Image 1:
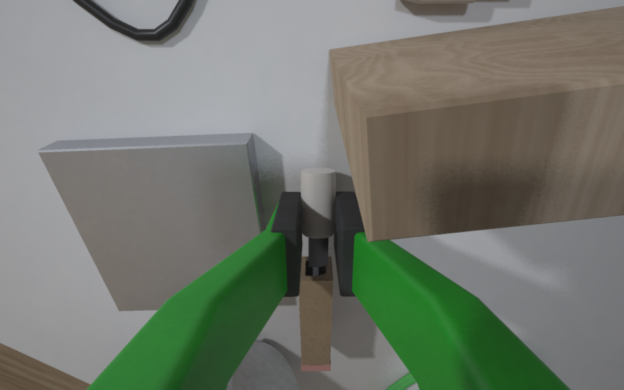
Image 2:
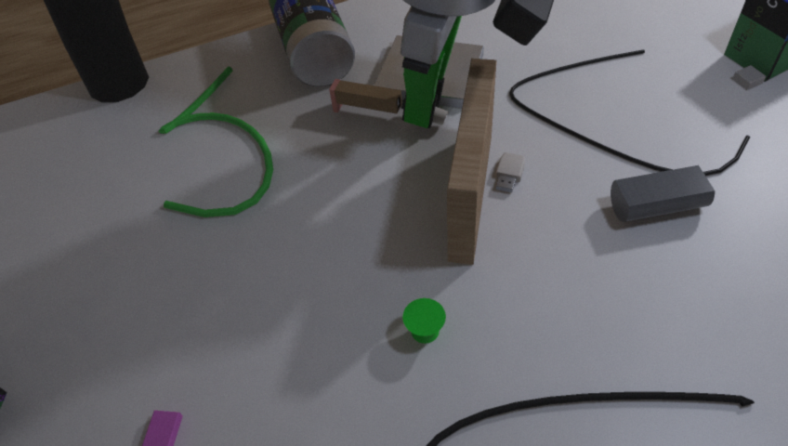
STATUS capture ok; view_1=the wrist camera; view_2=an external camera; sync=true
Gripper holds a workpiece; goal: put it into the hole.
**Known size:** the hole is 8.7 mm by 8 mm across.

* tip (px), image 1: (318,262)
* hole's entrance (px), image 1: (315,267)
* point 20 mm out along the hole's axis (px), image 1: (315,225)
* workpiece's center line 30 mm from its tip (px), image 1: (318,185)
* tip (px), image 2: (403,103)
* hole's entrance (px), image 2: (399,102)
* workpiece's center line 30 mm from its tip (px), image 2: (438,116)
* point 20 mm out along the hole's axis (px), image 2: (423,106)
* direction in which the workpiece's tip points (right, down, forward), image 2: [-0.94, -0.35, 0.04]
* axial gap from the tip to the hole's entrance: 3.6 mm
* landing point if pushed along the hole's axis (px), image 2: (398,102)
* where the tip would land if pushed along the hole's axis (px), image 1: (318,269)

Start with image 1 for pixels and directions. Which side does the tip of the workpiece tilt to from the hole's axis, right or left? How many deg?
right, 0.2 deg

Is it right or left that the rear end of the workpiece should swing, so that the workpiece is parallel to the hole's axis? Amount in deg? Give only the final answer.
right, 0.2 deg

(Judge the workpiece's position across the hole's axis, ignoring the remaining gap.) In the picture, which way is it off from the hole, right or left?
right

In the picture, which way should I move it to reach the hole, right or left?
left

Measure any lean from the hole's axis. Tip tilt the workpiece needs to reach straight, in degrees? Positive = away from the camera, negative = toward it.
+14.1°

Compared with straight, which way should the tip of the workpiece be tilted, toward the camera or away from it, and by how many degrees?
Away from the camera, 14.1°

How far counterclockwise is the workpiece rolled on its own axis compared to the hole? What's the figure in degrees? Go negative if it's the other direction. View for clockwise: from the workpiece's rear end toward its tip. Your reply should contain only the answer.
0.1

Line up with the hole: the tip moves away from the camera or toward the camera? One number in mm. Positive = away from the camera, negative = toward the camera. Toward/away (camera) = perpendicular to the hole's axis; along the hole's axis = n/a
0.7

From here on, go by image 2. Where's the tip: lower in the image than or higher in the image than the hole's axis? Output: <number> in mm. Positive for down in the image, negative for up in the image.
0.2
